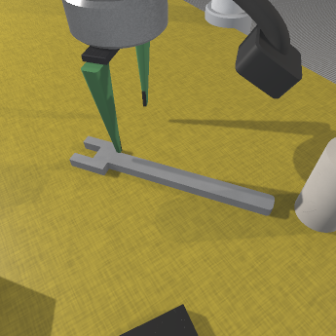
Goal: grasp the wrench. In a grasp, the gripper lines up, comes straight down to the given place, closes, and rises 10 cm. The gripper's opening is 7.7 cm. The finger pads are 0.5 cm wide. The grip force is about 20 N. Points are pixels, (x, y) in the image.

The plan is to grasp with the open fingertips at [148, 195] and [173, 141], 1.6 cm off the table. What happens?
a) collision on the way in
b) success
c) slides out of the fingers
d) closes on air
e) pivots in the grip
d
